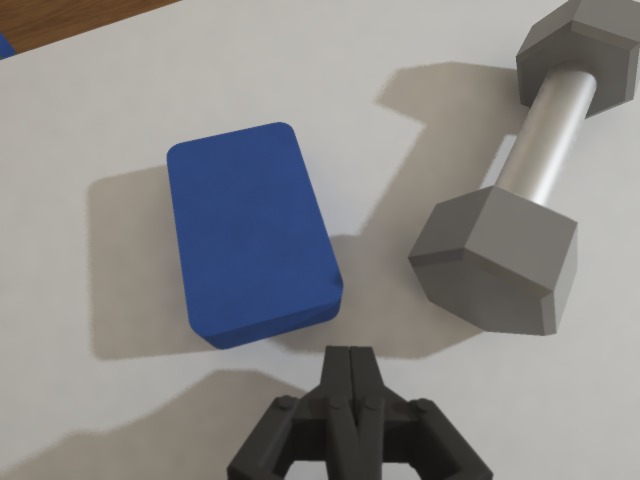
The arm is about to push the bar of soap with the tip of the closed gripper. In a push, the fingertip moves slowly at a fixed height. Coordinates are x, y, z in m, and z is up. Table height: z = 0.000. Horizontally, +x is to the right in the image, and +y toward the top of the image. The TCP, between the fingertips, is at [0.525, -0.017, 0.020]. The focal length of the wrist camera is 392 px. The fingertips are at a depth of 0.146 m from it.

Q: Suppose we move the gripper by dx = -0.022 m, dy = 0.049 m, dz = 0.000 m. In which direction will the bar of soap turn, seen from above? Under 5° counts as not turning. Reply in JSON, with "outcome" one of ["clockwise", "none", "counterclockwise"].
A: {"outcome": "counterclockwise"}
